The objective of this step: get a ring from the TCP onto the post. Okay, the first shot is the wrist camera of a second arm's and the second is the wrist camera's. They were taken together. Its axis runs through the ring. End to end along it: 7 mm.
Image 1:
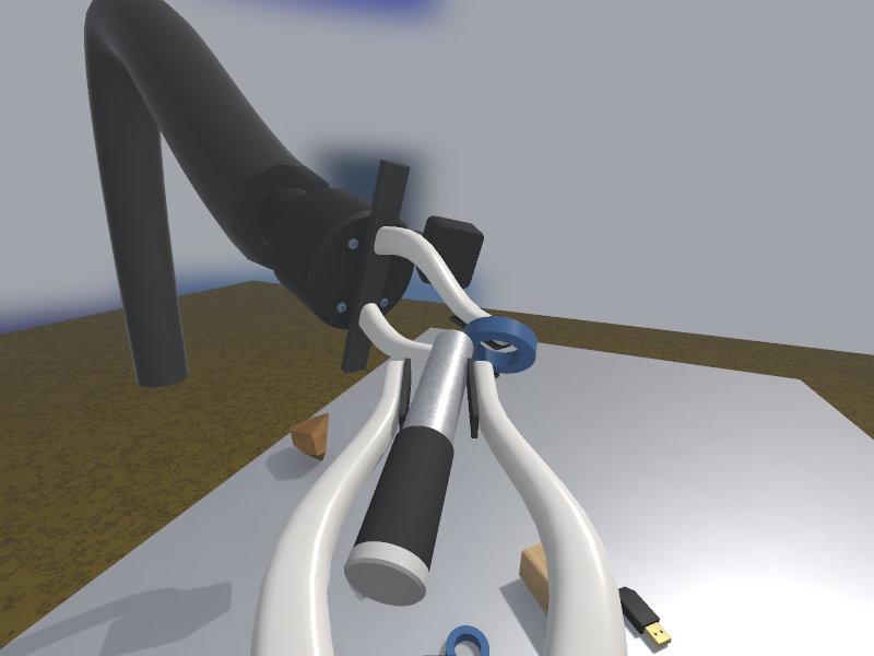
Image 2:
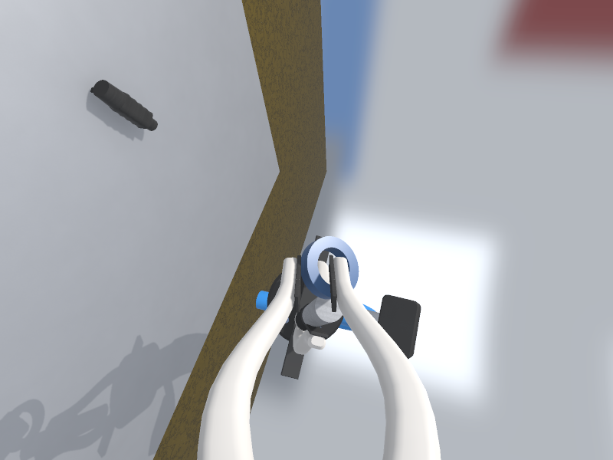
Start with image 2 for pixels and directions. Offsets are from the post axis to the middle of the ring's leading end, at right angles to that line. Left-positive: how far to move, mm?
-3 mm
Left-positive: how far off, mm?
3 mm
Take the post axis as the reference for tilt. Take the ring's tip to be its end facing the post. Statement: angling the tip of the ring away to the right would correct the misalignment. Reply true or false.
true
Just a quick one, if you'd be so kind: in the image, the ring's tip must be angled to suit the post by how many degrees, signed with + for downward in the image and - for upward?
+2°
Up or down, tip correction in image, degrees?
Down 2°
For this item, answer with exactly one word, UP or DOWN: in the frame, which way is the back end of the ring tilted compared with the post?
DOWN
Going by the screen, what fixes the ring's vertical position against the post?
Bring it lower
